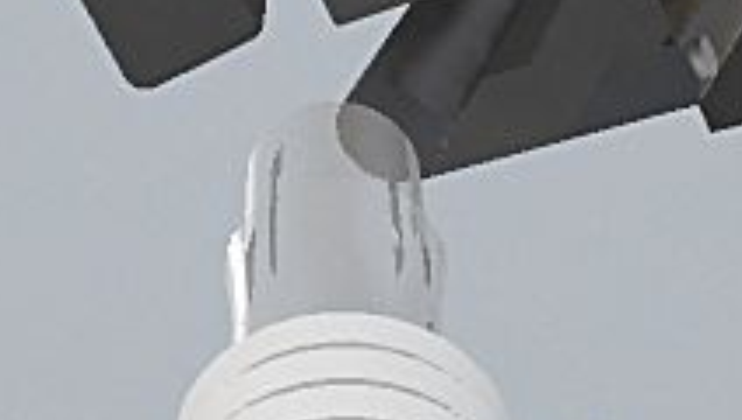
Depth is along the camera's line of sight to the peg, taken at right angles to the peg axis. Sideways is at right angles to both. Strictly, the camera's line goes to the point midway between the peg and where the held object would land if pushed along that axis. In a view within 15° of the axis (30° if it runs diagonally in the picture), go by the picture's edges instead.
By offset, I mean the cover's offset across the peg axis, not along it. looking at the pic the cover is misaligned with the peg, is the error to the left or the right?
to the left

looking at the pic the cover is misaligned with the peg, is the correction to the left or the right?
to the right

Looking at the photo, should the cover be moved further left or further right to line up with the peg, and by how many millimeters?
Further right, 2.0 mm

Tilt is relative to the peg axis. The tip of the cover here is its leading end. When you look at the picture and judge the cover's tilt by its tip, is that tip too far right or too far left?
The tip is too far left.

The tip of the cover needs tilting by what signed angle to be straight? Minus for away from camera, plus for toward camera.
+10°

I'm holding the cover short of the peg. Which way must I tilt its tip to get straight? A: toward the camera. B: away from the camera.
A
